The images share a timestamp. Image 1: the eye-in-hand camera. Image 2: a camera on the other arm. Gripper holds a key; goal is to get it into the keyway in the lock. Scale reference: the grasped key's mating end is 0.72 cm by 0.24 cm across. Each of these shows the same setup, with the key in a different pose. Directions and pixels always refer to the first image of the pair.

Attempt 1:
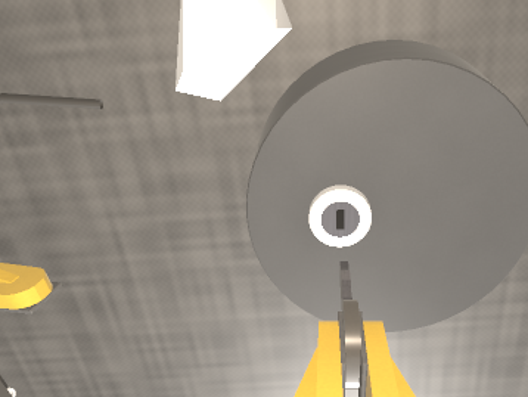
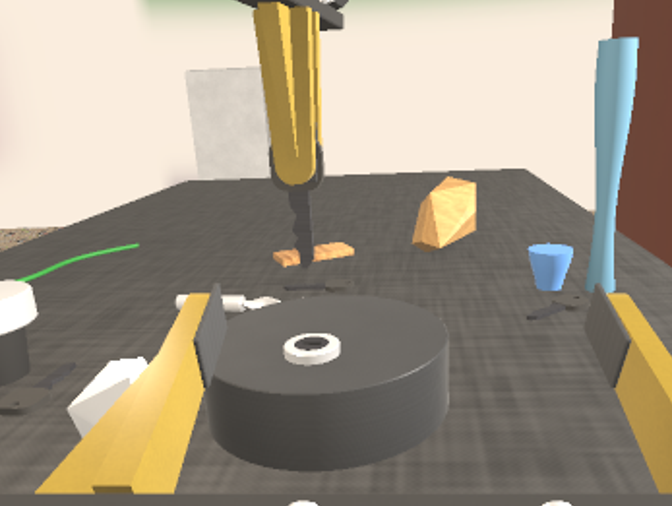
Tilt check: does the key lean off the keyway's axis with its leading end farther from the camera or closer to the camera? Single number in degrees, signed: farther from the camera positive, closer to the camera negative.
0

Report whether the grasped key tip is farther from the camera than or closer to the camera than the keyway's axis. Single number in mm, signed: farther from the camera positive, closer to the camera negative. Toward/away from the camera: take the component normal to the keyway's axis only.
0

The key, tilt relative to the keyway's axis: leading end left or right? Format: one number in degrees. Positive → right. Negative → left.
0

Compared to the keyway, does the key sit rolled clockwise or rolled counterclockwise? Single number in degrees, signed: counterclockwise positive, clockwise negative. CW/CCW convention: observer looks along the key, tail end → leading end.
0

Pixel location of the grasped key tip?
(343, 264)

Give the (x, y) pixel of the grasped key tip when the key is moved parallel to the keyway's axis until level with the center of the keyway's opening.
(340, 219)

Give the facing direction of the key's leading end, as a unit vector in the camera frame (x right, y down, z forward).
[0.00, -0.58, 0.82]

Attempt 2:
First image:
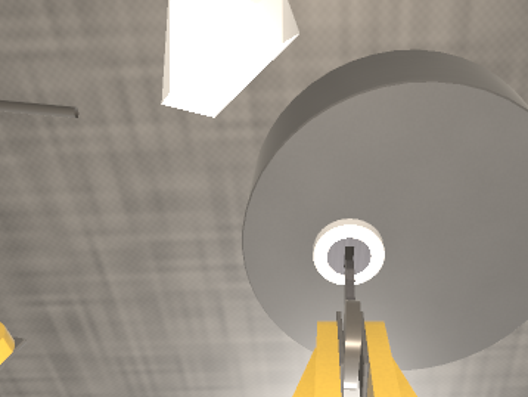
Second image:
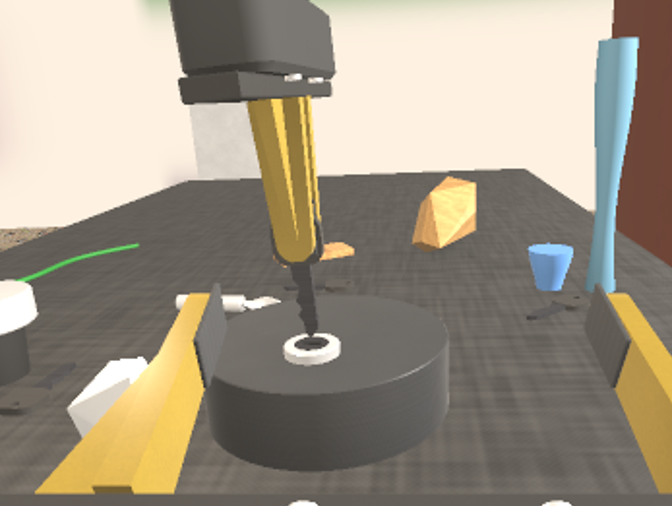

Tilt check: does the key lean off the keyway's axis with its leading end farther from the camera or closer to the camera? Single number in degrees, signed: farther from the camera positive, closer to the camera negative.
3

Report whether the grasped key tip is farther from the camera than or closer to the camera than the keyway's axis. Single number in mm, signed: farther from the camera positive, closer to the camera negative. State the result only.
0

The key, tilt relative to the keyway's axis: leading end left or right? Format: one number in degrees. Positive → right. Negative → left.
2

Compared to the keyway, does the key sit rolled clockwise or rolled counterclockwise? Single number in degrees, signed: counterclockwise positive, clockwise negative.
0

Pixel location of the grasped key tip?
(349, 263)

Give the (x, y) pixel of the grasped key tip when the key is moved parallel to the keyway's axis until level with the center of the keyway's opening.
(348, 256)

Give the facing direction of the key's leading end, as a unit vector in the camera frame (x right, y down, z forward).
[0.04, -0.59, 0.81]

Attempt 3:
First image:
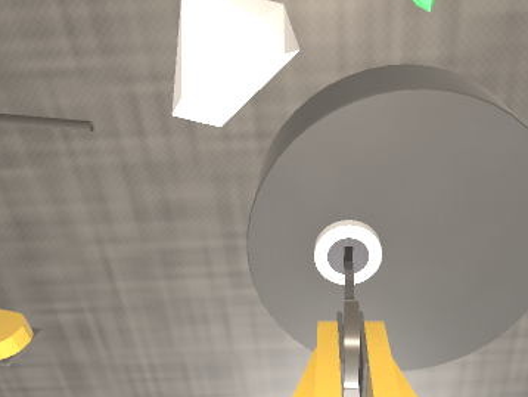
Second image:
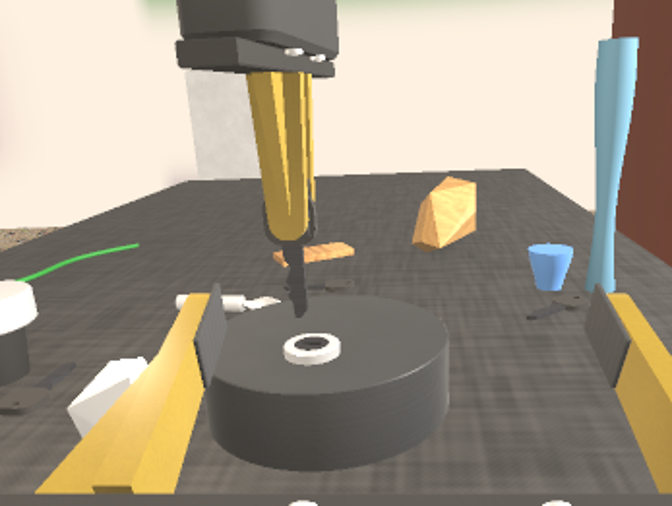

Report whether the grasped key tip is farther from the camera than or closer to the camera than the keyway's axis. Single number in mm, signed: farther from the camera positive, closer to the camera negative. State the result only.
-4

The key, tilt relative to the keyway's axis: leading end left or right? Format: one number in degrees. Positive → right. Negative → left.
2

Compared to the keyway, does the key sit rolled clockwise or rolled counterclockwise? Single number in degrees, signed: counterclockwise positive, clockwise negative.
1

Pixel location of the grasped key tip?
(348, 264)

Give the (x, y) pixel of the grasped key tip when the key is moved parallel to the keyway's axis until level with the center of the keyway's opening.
(346, 246)

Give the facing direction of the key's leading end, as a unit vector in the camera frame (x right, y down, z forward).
[0.04, -0.58, 0.81]

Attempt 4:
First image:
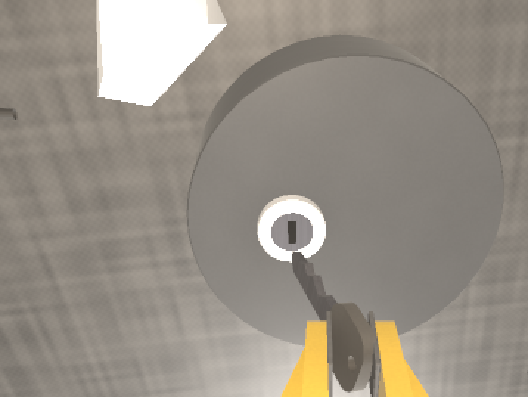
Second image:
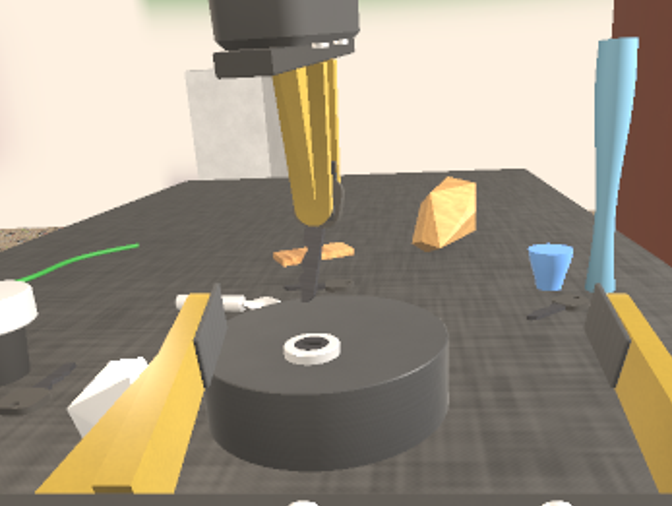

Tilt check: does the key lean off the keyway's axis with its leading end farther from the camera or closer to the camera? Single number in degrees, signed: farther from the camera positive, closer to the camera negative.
-11

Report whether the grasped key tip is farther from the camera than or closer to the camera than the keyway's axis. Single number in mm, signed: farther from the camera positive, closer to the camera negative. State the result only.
-1

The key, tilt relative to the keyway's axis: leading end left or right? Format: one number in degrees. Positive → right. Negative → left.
-15

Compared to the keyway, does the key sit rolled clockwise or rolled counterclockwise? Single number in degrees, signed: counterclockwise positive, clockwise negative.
-10

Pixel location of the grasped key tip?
(295, 254)

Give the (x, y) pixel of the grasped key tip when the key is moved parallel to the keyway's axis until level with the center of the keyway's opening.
(292, 228)

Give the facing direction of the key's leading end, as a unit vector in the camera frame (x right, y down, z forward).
[-0.36, -0.66, 0.66]

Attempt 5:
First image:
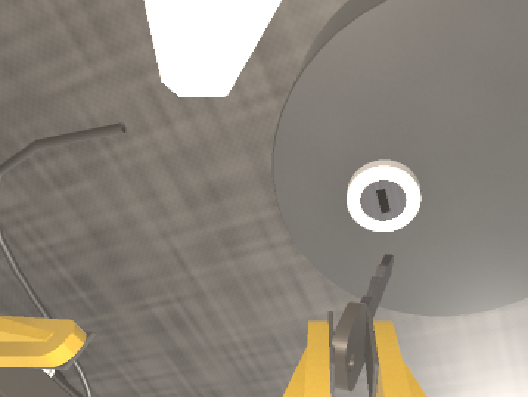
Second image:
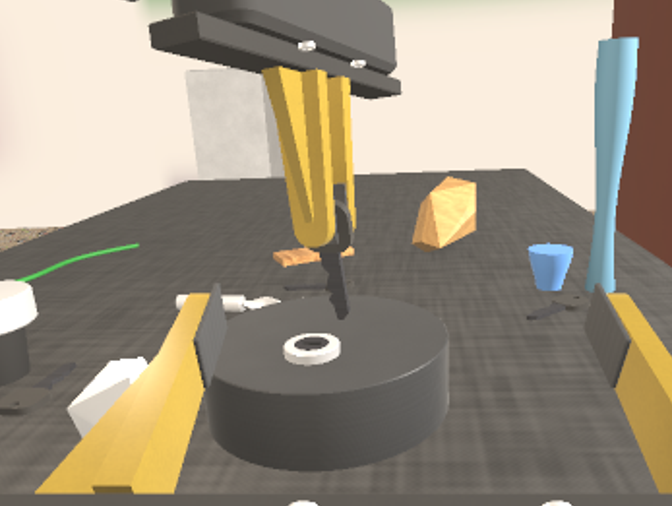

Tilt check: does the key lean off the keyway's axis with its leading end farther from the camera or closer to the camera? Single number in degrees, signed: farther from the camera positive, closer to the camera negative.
0

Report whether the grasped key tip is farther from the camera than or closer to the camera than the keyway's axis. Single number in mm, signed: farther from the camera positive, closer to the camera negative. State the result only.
12

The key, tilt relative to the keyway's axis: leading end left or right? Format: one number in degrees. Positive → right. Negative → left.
13

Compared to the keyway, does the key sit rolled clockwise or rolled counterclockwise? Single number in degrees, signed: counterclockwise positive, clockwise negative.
-11

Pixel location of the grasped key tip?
(389, 257)

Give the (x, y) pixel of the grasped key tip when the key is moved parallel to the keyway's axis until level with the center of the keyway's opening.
(390, 237)

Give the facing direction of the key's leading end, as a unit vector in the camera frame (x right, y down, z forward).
[0.34, -0.63, 0.70]
